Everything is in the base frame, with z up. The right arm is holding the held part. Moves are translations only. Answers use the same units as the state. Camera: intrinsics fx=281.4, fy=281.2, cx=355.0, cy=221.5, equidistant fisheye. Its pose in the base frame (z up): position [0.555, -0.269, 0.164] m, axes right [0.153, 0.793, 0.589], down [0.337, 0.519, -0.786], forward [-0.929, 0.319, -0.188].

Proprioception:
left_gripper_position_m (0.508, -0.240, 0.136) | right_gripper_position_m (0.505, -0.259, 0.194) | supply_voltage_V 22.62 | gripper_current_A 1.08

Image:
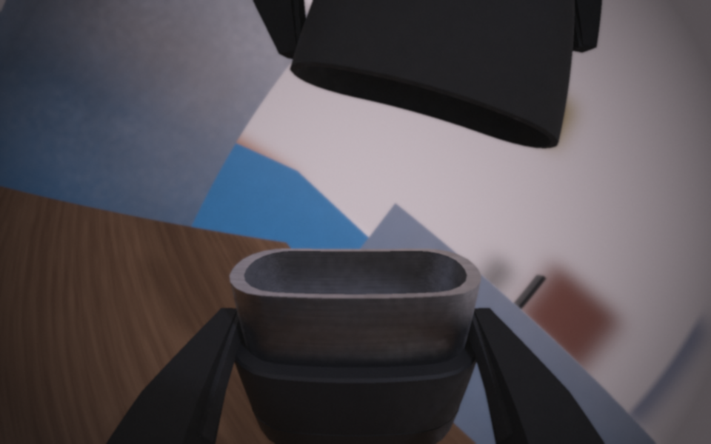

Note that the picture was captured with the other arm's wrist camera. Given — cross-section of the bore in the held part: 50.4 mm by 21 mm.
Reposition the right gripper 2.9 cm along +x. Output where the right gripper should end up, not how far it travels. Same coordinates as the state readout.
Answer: (0.534, -0.259, 0.194)
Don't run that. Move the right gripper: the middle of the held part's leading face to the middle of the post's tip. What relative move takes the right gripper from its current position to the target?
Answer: (0.003, 0.008, -0.033)
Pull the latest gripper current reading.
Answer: 1.08 A
